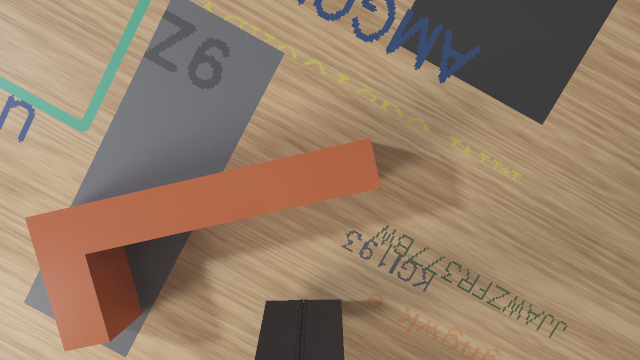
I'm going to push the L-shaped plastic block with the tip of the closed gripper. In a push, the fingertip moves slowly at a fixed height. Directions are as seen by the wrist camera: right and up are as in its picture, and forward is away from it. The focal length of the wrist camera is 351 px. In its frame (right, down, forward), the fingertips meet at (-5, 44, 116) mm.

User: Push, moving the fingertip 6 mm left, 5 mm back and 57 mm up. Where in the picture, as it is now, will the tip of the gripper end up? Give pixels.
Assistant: (286, 140)

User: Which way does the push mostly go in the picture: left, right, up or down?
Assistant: up

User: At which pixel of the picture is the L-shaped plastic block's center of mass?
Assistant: (185, 218)

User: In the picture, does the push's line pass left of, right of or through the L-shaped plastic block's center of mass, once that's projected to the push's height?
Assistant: Right of it

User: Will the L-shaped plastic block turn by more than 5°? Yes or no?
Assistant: Yes
